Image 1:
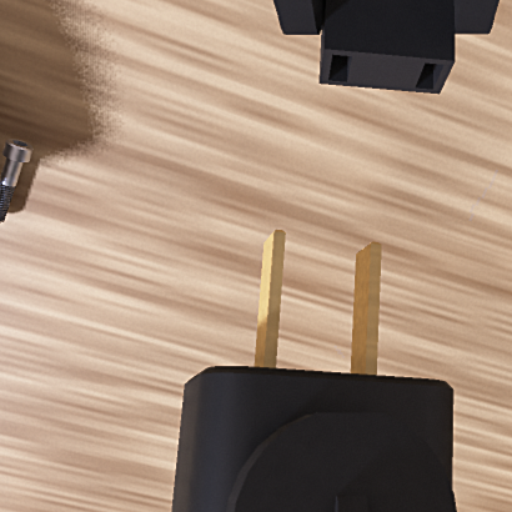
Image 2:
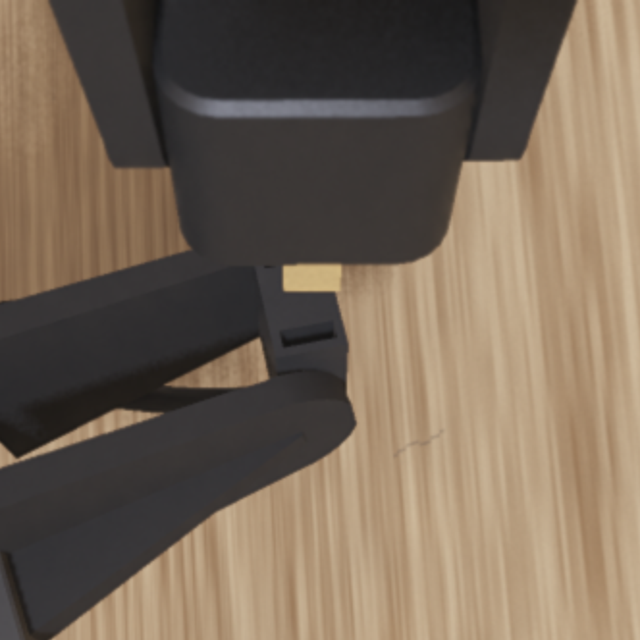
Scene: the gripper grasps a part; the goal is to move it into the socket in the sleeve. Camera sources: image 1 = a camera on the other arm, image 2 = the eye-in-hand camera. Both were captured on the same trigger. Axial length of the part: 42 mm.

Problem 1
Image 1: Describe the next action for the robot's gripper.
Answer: Twist the part 11° counterclockwise, as seen from its tail end. Shift the part 7.7 mm right. Then push it straight in.
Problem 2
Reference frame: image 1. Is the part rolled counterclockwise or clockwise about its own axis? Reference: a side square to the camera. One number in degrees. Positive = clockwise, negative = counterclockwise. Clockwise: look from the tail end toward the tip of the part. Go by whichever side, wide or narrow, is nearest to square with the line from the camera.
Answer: 14
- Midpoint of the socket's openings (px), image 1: [384, 72]
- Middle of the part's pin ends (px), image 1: [322, 241]
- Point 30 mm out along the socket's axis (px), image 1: [380, 280]
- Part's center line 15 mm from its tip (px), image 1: [315, 356]
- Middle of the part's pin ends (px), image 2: [311, 239]
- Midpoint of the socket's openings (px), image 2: [298, 294]
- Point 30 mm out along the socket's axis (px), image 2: [294, 158]
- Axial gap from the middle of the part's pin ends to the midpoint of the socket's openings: 25.0 mm
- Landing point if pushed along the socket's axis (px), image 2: [312, 342]
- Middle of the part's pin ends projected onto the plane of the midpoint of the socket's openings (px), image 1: [330, 68]
